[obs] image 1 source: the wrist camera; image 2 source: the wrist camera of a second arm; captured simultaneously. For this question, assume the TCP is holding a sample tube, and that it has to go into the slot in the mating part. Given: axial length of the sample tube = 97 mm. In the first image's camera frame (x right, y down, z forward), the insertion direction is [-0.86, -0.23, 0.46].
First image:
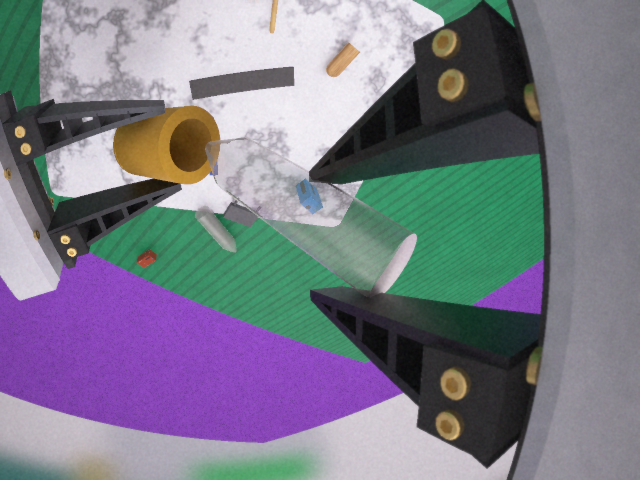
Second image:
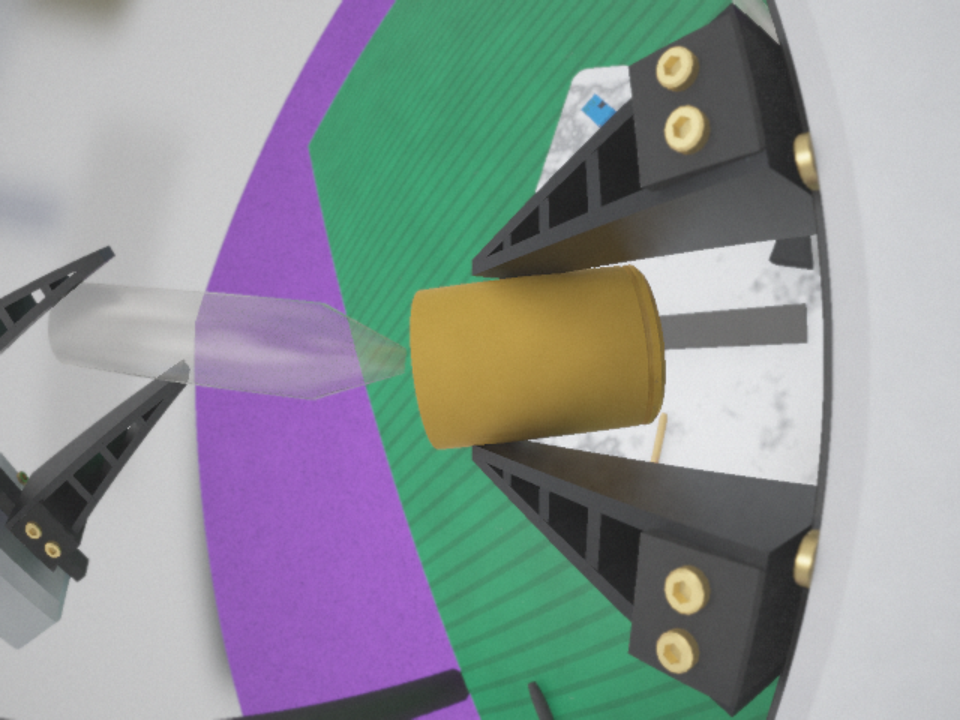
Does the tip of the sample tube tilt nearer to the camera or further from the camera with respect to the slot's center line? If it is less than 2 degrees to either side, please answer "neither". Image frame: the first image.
further
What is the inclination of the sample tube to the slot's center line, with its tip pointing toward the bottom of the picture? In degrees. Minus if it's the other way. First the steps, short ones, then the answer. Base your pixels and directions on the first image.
Tip at [210, 147]
50 mm back along its center line: [285, 195]
If it were straight, that would be at [303, 156]
The difference has a component of 40.9 px toward the bottom of the picture
At about 2.8 px/mm, that's 40.9 / 2.8 = 14.6 mm
Its tail end leans asin(14.6 / 50) = 17° that way, so its tip points toward the top of the picture
Answer: -17
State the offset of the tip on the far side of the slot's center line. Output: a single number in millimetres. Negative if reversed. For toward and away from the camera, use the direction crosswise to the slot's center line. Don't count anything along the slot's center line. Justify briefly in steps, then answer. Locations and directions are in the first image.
The first image: tip at [210, 147], slot at [191, 145]
The second image: tip at [405, 360], slot at [430, 369]
Let g be the gap along the axis, d the offset away from the first image's camera, and s the offset downward in the first image
s ≈ 0.4 mm
In the first image it looks 8.8 mm out along the axis: 0.61 g + 0.79 d = 8.8
In the second image it looks 5.8 mm out along the axis: 0.98 g - 0.17 d + 0.08 s = 5.8
Solving: g = 6.9 mm, d = 5.8 mm
Answer: 5.8
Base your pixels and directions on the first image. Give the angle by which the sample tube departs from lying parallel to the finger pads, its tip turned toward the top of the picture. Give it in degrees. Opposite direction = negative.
31
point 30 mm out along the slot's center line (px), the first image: [238, 148]
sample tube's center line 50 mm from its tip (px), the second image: [210, 339]
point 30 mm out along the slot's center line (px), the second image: [310, 384]
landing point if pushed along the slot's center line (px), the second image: [433, 357]
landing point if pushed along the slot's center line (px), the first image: [201, 146]
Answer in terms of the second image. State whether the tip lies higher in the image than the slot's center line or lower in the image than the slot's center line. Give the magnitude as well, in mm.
higher, 2.8 mm
